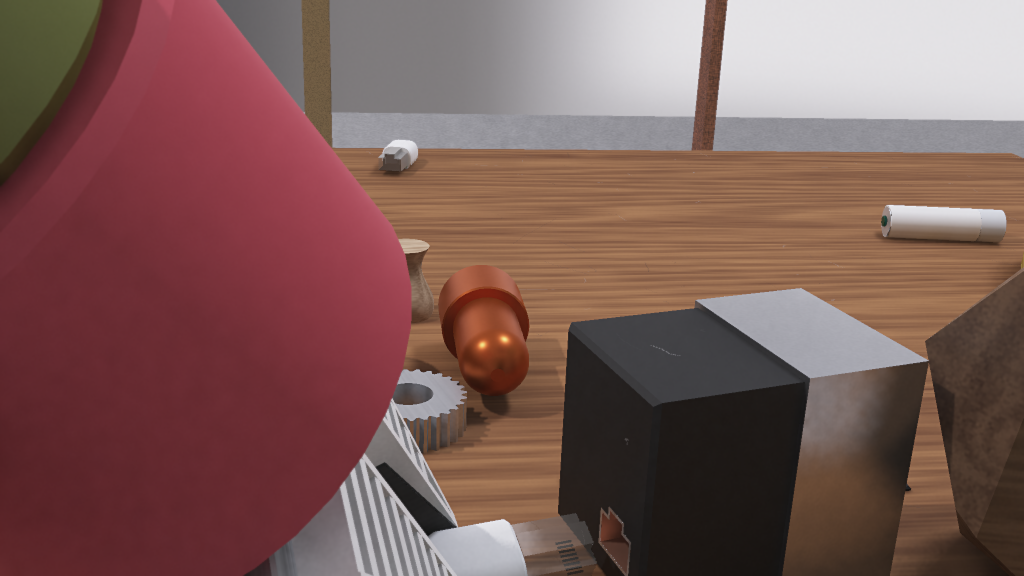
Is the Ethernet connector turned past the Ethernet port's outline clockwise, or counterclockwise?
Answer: clockwise

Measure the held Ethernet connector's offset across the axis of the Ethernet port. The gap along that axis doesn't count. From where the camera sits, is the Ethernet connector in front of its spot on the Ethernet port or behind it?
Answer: behind

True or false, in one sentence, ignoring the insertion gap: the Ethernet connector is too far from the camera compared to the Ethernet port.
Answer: True, it is too far from the camera.
